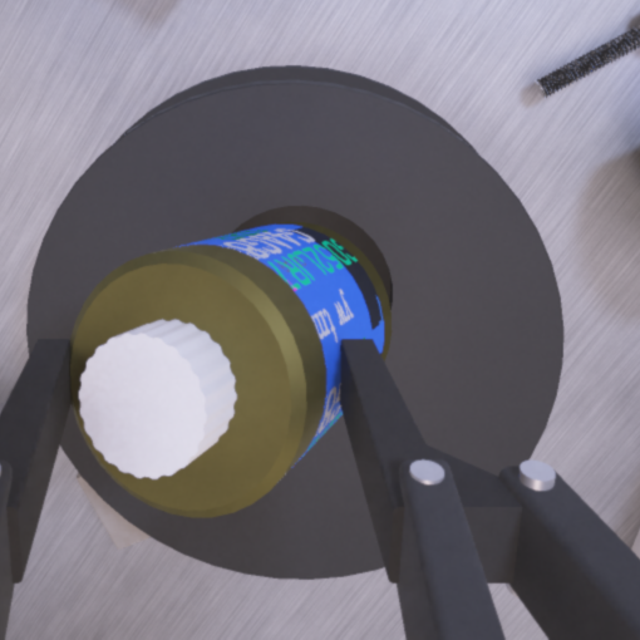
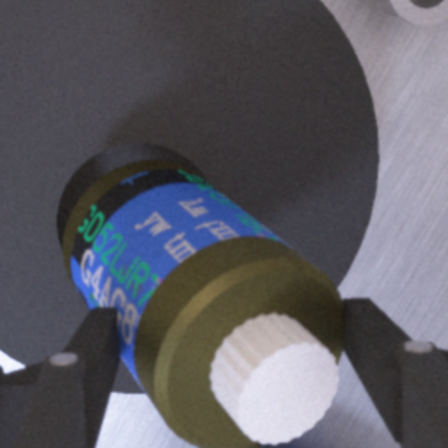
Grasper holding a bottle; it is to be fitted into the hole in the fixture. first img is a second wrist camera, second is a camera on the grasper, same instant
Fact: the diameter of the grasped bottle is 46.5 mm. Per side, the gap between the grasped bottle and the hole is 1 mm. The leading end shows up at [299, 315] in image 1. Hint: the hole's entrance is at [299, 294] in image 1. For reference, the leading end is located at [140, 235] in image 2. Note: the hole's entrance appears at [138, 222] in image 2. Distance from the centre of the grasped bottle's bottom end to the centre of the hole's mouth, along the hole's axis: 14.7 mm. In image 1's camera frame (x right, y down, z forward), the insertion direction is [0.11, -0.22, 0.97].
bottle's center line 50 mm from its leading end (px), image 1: [217, 362]
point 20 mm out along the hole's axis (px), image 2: [141, 239]
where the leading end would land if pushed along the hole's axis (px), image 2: [138, 223]
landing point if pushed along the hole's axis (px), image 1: [299, 293]
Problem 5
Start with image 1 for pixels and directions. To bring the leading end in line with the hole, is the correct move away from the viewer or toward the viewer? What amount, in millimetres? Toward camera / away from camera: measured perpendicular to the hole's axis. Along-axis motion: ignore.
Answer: away, 0.3 mm
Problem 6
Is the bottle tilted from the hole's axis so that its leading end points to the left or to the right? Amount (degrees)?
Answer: right, 18°
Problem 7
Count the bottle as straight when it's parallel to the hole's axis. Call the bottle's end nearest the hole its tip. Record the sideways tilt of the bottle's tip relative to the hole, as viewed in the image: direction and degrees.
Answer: Right, 18°
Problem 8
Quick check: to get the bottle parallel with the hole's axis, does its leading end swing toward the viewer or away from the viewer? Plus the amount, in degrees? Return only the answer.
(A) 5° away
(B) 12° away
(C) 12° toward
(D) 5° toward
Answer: C
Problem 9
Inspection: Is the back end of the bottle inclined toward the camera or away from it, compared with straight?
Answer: The back end is inclined 12° toward the camera.
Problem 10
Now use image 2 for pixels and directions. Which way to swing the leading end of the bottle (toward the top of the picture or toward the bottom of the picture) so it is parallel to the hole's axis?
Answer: down
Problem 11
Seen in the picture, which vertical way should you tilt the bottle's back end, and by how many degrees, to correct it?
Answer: Up, 10°
